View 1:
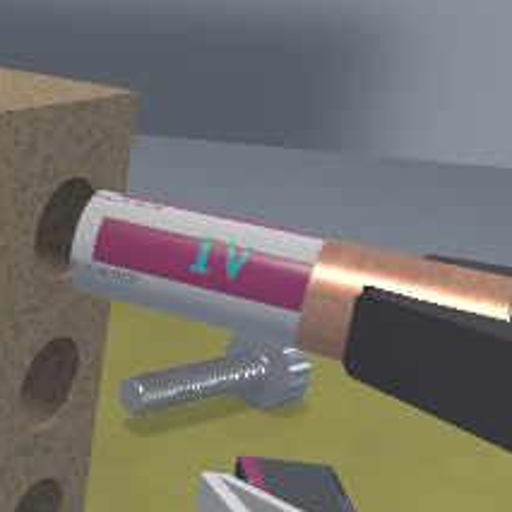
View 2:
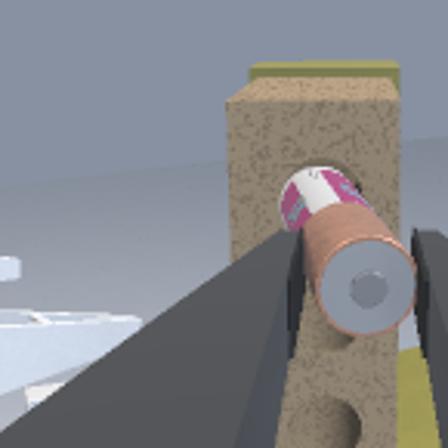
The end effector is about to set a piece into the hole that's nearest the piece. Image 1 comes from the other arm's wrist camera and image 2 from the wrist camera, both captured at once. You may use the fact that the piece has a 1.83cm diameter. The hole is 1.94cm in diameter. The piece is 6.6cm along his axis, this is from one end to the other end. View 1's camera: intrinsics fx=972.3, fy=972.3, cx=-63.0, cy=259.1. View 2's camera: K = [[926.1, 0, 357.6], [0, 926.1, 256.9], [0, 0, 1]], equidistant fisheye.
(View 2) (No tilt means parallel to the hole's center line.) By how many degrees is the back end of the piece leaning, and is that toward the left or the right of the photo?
10°, toward the right.
